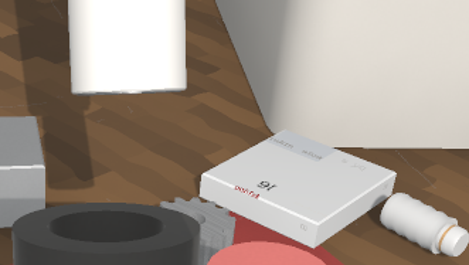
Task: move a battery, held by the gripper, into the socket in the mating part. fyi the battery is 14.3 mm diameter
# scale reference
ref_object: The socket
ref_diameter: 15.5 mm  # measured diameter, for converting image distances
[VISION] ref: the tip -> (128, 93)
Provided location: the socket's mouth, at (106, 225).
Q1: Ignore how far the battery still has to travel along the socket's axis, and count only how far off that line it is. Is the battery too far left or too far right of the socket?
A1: right

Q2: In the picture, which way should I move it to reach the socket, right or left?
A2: left

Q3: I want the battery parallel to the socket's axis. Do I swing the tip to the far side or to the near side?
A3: far side

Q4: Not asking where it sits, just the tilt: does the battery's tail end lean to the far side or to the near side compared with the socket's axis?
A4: far side

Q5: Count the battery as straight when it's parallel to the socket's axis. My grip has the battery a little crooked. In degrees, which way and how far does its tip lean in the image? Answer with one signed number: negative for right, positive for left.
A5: -2°

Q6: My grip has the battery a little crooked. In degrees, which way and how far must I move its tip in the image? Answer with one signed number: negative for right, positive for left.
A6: 2°

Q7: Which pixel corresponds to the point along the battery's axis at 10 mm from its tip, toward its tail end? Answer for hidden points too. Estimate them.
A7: (126, 9)

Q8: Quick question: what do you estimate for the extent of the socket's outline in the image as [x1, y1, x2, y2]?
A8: [47, 210, 164, 242]

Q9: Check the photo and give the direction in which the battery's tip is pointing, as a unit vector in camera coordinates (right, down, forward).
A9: [0.03, 0.97, 0.24]

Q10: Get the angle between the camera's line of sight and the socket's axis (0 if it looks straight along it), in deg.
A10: 74°

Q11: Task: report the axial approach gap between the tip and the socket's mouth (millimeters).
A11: 17.1 mm

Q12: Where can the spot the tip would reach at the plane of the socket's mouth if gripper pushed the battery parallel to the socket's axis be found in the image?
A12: (127, 226)

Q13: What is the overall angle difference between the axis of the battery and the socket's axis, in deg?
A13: 9°
